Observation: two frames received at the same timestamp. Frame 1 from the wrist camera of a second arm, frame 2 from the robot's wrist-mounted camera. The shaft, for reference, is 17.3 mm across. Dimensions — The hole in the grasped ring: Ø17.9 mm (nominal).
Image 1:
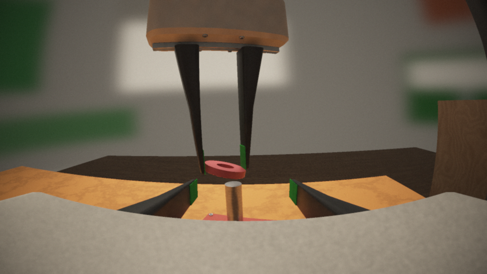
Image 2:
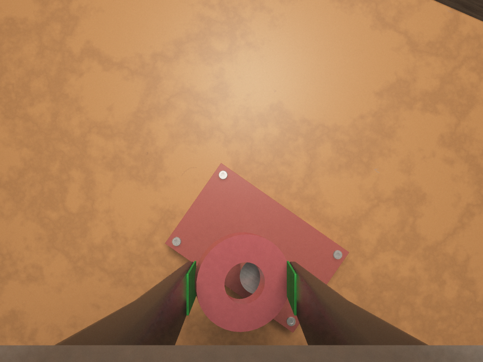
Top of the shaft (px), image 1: [233, 183]
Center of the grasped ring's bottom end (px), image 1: [224, 172]
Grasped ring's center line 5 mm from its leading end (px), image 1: [225, 167]
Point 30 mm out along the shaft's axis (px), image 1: [231, 155]
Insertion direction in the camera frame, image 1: [0.04, 0.99, 0.11]
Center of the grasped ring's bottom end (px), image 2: [241, 278]
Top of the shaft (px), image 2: [257, 276]
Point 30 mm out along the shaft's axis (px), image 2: [261, 295]
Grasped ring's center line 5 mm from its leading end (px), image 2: [243, 281]
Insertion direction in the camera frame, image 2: [0.00, 0.00, 1.00]
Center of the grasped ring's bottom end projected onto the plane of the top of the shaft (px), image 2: [241, 272]
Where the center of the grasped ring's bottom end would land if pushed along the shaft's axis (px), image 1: [224, 184]
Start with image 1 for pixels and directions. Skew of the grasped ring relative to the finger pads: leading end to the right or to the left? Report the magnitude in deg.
Hard to tell from this view: probably between 42° left and 7° left. A closer look or another angle would help.
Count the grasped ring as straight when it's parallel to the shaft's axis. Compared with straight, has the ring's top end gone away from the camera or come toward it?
Away
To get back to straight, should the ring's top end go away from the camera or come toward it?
Toward
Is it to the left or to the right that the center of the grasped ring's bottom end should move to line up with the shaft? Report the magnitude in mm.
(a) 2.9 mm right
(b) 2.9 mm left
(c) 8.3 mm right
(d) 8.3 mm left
c
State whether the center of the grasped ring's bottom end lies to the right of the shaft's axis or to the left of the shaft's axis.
Left
